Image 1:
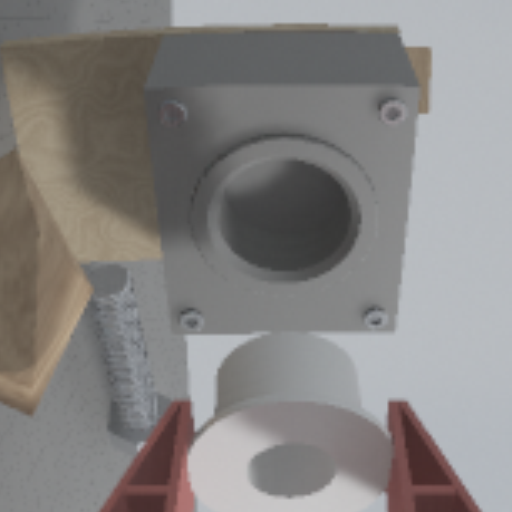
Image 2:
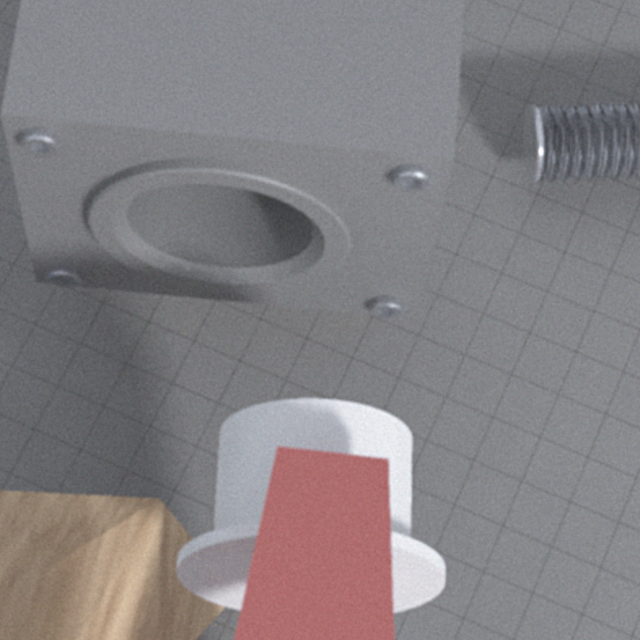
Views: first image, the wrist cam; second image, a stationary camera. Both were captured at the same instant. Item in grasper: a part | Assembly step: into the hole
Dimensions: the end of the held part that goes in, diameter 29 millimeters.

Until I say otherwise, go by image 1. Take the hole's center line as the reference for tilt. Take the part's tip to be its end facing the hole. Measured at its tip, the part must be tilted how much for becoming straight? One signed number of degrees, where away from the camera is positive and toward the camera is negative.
+3°

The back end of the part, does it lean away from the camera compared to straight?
Yes

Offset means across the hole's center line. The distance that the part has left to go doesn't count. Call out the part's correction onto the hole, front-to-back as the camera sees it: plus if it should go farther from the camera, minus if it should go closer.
-18.1 mm

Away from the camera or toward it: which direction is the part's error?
Away from the camera.

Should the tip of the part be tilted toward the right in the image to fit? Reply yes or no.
yes
